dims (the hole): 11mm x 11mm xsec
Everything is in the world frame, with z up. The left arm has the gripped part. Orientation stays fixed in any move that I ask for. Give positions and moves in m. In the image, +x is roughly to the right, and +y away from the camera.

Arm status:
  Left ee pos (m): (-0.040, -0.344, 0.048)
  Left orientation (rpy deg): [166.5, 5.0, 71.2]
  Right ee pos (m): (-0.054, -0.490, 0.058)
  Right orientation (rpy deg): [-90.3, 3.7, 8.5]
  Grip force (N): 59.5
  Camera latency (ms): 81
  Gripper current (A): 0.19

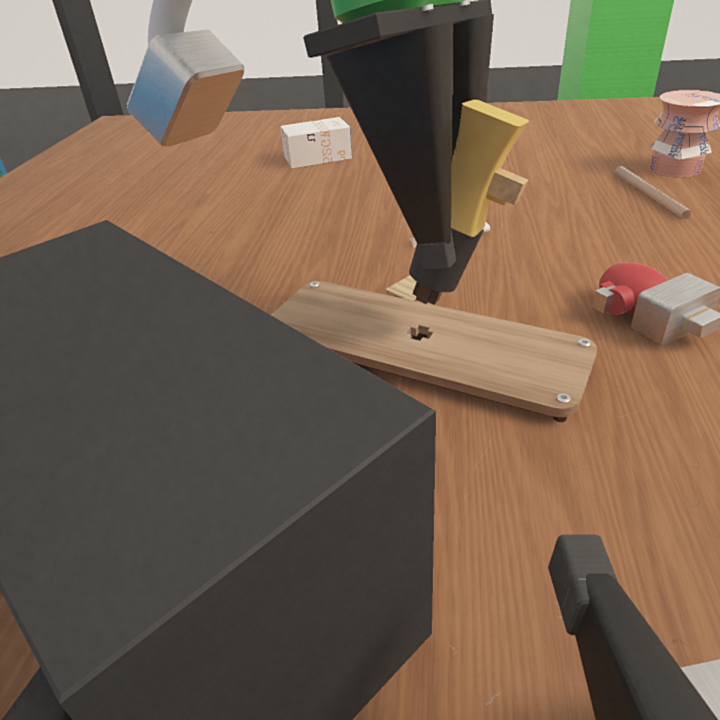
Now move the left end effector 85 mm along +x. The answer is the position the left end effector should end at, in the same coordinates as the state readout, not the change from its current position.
(0.045, -0.344, 0.048)
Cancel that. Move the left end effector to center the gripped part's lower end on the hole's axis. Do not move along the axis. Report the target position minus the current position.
(-0.003, 0.000, 0.000)
